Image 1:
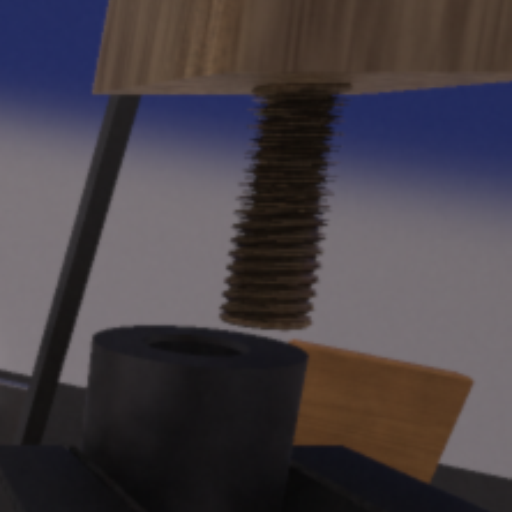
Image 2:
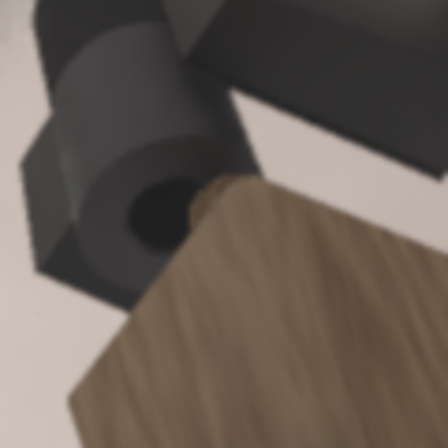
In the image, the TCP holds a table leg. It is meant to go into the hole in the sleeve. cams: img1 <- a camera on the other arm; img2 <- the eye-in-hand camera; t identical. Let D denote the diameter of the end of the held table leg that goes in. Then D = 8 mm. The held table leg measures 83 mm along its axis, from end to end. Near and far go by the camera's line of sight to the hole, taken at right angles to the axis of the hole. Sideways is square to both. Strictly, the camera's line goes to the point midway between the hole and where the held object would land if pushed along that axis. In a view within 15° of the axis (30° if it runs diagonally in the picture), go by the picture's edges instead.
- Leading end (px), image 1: (263, 322)
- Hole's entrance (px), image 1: (195, 344)
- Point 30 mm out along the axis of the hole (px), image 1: (241, 16)
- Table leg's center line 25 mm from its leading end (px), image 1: (309, 39)
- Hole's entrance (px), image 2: (172, 217)
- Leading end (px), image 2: (228, 207)
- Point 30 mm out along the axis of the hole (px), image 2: (233, 421)
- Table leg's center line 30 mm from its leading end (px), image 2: (302, 416)
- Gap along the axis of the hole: 3 mm
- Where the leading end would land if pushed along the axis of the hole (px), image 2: (223, 191)
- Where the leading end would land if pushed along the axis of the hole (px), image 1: (258, 351)
